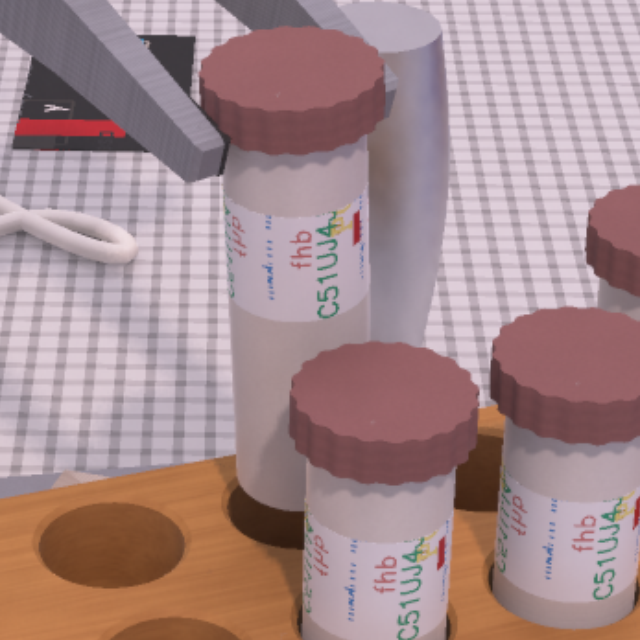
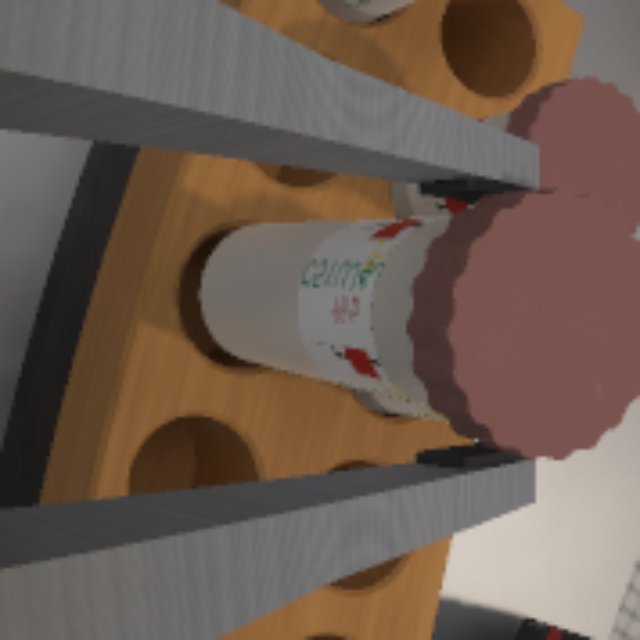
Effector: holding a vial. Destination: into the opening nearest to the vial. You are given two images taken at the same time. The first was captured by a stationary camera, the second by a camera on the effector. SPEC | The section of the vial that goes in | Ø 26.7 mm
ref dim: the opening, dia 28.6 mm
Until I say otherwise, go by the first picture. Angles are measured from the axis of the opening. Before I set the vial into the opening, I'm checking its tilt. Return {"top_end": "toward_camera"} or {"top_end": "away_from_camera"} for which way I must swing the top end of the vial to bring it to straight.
{"top_end": "away_from_camera"}
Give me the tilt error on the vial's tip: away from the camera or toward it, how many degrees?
Away from the camera, 2°
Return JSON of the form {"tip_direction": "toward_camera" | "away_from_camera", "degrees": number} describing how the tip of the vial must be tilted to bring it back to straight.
{"tip_direction": "toward_camera", "degrees": 2}
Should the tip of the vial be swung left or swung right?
It should be swung left.
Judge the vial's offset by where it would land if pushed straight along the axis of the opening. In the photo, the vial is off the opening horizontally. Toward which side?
The right side
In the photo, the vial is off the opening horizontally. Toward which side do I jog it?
The left side
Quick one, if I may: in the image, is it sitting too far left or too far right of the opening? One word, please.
right
